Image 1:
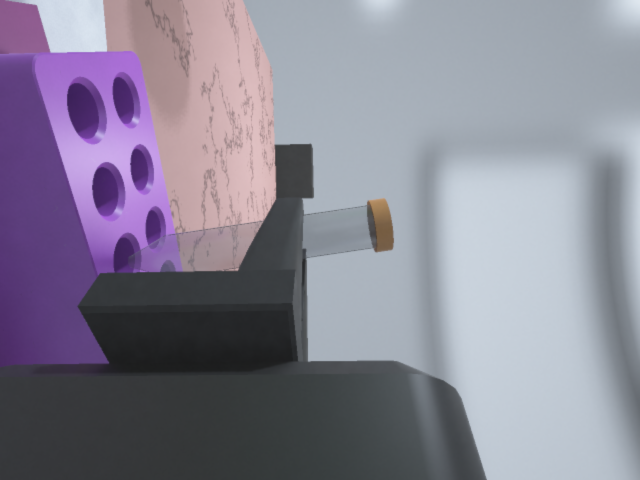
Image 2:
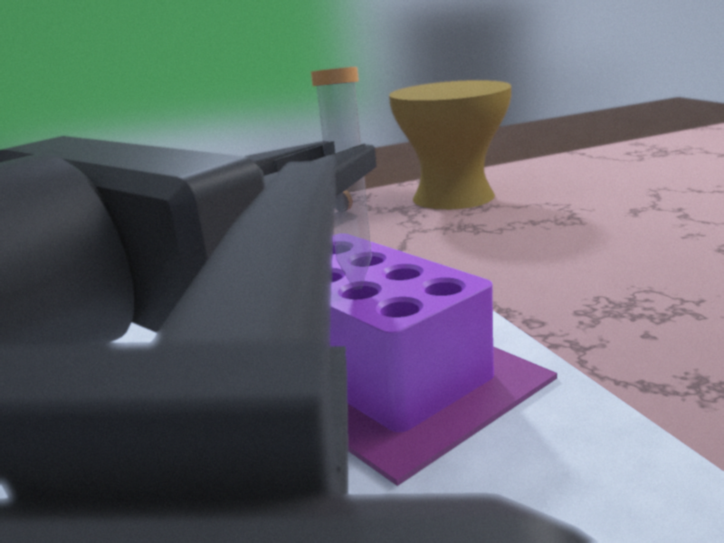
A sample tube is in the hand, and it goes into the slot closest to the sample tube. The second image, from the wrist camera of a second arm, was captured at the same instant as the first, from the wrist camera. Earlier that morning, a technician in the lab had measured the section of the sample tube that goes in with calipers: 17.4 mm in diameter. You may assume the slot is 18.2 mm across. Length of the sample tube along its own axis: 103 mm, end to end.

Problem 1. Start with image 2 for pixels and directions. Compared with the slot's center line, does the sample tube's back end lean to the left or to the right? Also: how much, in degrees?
Left, 0.2°
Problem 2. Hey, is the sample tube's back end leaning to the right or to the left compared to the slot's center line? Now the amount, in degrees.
Left, 0.2°
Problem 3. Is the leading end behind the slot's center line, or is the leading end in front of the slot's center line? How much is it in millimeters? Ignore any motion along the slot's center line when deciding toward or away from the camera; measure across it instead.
In front, 1.1 mm
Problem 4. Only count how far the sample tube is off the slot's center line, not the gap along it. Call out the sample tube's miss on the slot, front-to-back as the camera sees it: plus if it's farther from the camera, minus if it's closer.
-1.1 mm
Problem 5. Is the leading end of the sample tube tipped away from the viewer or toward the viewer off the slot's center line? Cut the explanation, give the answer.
Toward
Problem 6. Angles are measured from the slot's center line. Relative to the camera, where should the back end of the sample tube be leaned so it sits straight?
Toward the camera
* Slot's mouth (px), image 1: (128, 259)
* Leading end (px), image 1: (130, 262)
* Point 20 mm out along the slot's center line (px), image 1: (177, 259)
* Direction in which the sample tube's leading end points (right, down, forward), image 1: [-0.99, 0.15, 0.00]
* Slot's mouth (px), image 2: (359, 290)
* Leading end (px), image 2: (357, 288)
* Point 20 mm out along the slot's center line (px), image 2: (355, 252)
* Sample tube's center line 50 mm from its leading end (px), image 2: (346, 186)
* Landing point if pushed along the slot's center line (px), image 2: (357, 291)
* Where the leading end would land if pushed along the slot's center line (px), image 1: (126, 262)
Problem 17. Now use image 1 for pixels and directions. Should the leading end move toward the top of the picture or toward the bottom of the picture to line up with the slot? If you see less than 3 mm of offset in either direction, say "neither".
neither
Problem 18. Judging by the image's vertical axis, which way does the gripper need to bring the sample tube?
Up
